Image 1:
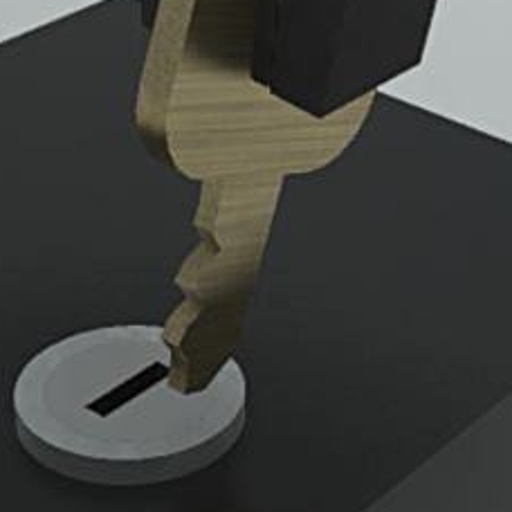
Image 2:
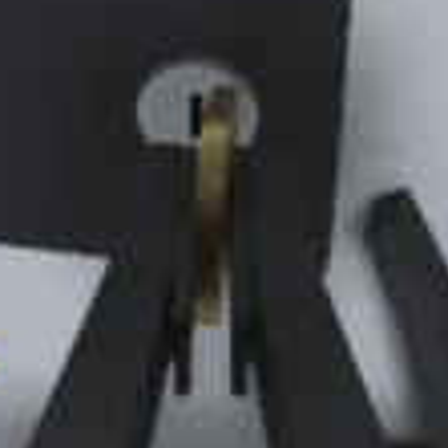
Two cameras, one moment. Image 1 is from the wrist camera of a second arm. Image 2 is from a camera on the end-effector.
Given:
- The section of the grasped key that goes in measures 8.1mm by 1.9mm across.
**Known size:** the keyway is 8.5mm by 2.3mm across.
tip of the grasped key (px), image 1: [185, 388]
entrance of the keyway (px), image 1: [131, 389]
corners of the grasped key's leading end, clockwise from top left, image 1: [167, 385], [186, 381], [204, 390], [184, 395]
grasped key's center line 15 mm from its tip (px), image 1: [232, 212]
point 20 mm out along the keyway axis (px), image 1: [126, 175]
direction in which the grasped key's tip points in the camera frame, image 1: [-0.28, 0.93, 0.24]
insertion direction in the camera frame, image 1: [-0.07, 0.86, 0.50]
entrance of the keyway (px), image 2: [196, 116]
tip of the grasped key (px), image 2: [233, 129]
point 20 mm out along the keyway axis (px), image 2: [177, 199]
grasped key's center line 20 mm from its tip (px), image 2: [223, 172]
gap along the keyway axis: 2.8 mm
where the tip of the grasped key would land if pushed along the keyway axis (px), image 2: [235, 118]
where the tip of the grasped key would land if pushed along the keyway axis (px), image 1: [185, 416]

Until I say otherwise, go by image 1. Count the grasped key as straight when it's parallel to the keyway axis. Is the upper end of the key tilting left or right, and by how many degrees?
Right, 14 degrees

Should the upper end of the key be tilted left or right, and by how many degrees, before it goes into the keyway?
Left, 14 degrees

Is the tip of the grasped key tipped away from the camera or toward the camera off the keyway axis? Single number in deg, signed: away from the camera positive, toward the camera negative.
-13

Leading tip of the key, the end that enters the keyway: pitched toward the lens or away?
Toward the lens

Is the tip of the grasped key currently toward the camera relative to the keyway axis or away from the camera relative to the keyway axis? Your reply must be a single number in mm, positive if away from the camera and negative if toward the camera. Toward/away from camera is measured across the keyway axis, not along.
-4.0

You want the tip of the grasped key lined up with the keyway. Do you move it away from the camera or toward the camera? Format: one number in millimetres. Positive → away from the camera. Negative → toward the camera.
4.0
